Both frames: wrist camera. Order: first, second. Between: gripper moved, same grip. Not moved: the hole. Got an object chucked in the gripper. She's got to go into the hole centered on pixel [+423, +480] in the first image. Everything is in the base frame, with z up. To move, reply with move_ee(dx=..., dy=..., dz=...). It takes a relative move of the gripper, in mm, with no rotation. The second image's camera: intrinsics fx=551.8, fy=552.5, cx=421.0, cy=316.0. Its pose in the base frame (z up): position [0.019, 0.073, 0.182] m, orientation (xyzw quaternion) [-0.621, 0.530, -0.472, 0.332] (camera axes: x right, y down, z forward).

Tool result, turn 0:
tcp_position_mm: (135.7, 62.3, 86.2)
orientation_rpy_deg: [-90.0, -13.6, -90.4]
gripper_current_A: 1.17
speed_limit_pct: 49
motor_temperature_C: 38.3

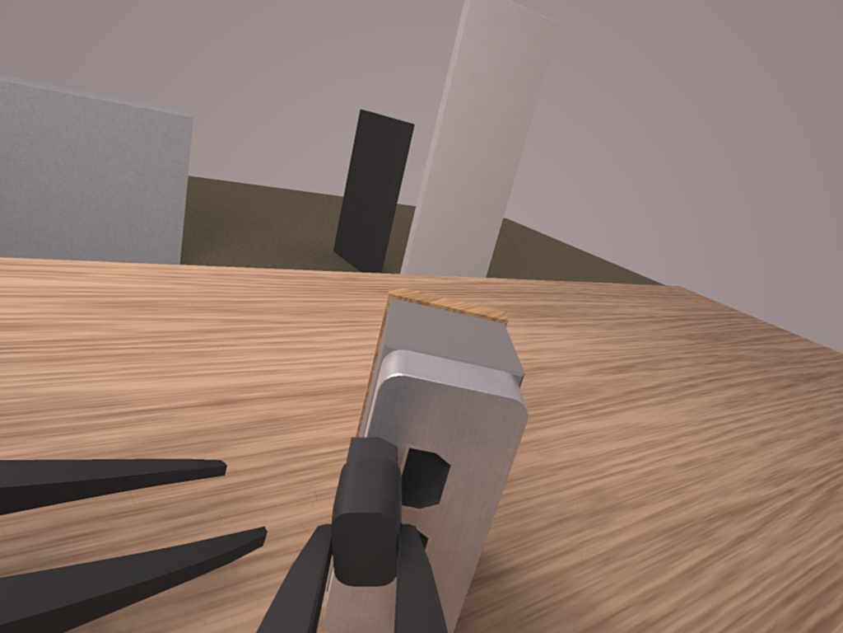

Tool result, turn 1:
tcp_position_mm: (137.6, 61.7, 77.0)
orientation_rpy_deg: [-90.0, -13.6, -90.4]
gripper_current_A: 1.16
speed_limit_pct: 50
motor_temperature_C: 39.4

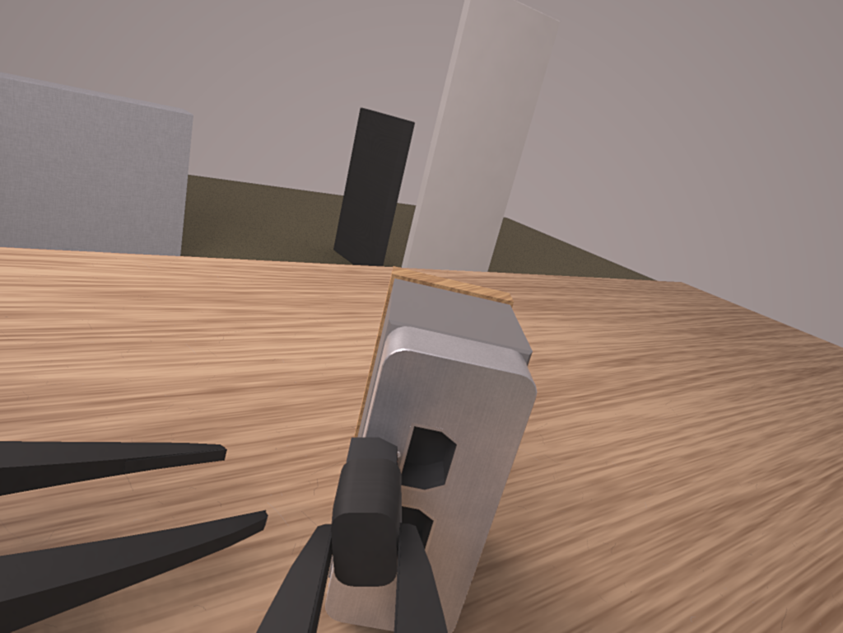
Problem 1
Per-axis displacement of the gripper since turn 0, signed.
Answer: (1.9, -0.6, -9.2)
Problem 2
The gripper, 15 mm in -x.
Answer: move_ee(dx=-15.0, dy=0.0, dz=0.0)
